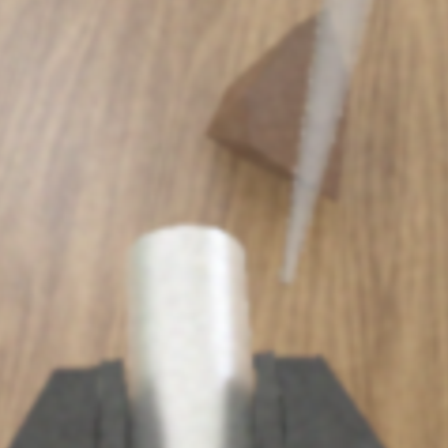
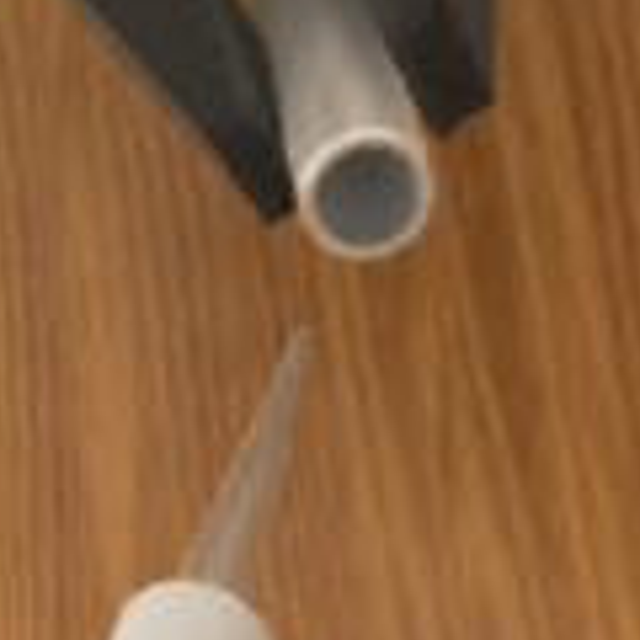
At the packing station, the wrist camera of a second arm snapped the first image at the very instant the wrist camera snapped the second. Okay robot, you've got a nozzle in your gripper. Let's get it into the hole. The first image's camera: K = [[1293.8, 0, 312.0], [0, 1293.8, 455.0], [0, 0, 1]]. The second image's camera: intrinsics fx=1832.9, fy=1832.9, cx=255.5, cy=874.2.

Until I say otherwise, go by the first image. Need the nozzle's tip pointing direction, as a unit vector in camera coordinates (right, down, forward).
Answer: [-0.20, 0.96, -0.21]

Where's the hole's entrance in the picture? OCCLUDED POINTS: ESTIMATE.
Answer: (184, 254)

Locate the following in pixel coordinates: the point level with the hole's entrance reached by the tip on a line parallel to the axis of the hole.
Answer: (285, 287)

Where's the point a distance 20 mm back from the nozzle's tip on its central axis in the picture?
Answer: (320, 122)

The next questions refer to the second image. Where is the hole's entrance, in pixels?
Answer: (367, 198)

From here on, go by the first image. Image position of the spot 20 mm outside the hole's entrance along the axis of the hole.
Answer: (176, 90)

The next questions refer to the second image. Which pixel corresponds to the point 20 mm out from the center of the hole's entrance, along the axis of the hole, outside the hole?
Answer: (398, 317)

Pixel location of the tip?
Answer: (306, 331)

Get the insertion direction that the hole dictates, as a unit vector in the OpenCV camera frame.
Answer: [-0.09, -0.74, 0.67]

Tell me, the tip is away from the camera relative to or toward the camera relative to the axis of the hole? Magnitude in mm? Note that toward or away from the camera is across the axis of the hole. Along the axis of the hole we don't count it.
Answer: 11.3 mm away

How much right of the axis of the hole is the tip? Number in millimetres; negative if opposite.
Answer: -8.2

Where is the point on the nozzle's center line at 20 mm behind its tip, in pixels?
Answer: (262, 455)

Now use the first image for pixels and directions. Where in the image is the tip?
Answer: (285, 284)

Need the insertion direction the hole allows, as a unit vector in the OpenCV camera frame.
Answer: [0.08, 0.94, -0.33]

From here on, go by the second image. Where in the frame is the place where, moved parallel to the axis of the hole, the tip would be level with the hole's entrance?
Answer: (306, 329)

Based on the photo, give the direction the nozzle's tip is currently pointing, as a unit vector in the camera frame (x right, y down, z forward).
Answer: [0.21, -0.73, 0.65]

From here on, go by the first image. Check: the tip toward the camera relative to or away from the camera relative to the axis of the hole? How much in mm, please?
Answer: 9.1 mm away

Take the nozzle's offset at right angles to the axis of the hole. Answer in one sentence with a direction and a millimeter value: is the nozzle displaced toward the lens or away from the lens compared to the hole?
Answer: It is displaced 9.1 mm away from the lens.
